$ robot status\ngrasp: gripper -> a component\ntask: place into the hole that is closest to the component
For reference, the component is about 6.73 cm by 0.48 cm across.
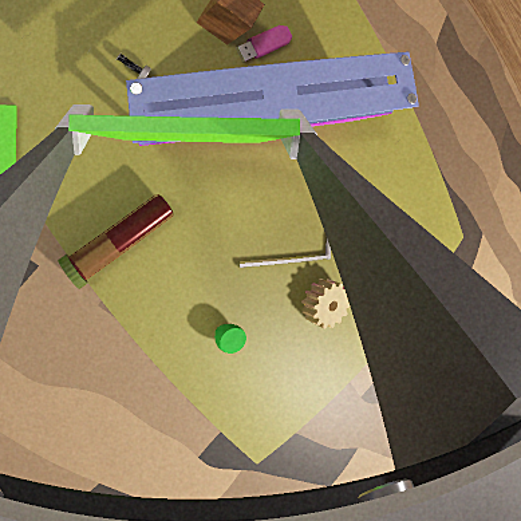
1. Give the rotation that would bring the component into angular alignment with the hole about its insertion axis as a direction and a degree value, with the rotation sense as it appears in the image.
anticlockwise 8.0 deg

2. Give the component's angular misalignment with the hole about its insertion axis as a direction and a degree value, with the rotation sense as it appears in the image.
clockwise 8.0 deg

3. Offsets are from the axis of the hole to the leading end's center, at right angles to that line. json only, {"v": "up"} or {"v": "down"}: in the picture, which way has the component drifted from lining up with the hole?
{"v": "down"}

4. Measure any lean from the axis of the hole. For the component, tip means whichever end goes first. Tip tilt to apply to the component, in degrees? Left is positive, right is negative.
+2.6°

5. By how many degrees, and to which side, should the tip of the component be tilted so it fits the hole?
2.6° to the left

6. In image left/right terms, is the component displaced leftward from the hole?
Yes

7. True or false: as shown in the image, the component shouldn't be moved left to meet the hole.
True
